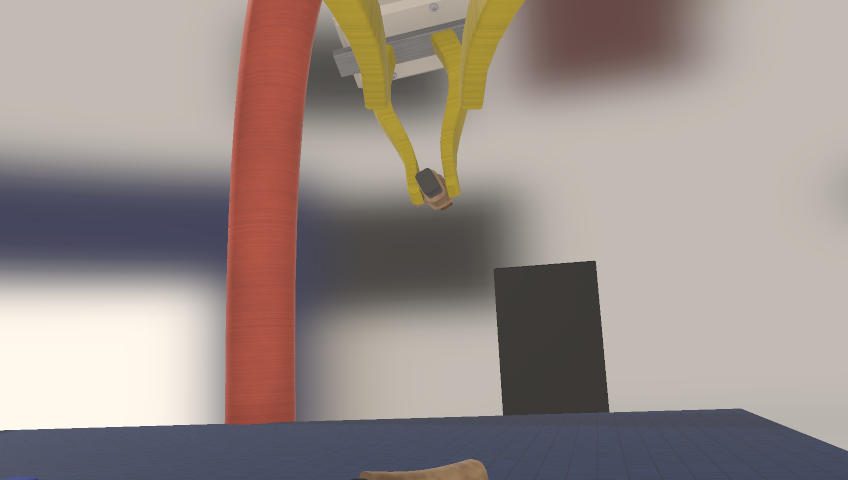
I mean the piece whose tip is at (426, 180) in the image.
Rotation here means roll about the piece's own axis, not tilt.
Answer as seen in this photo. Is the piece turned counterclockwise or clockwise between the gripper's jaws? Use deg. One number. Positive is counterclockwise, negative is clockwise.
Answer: 17

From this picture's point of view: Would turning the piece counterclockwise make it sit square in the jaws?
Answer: No
